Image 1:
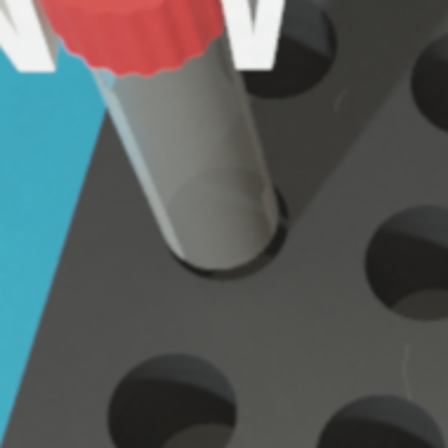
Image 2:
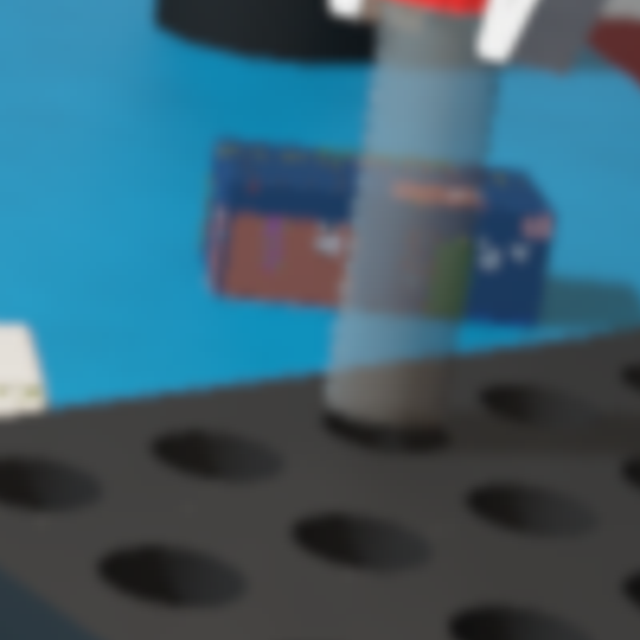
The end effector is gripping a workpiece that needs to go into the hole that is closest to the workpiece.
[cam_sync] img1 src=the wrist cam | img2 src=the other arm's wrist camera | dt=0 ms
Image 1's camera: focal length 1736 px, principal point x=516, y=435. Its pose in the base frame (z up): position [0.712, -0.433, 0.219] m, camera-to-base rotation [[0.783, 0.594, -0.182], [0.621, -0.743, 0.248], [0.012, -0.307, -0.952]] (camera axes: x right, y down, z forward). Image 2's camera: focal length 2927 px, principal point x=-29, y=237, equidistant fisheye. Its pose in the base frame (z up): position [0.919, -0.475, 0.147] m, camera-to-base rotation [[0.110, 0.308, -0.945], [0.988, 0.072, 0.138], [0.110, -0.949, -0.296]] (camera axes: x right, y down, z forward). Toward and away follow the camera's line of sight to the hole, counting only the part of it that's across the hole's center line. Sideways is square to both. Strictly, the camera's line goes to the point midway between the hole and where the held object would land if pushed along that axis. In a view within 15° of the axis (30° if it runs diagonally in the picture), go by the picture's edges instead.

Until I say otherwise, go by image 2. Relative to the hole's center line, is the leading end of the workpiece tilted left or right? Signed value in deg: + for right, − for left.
0
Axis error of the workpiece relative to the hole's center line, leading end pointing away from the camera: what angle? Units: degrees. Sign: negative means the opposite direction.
0
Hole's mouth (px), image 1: x=226, y=223
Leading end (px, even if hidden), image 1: x=221, y=219
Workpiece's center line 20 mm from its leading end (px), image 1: x=190, y=134
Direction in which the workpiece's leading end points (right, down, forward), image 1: [-0.01, 0.30, 0.95]
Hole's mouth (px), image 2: x=386, y=429
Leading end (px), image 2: x=384, y=411
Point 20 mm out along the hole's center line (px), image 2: x=415, y=252
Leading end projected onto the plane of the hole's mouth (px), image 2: x=381, y=429
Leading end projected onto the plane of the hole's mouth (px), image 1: x=223, y=227
